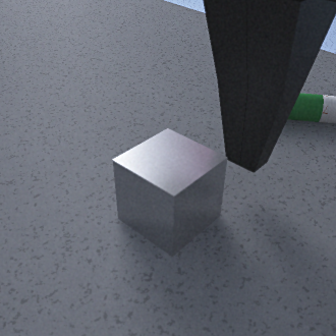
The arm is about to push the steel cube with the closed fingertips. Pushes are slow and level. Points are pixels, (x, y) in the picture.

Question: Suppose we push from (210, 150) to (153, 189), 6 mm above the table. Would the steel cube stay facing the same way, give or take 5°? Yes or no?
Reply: No
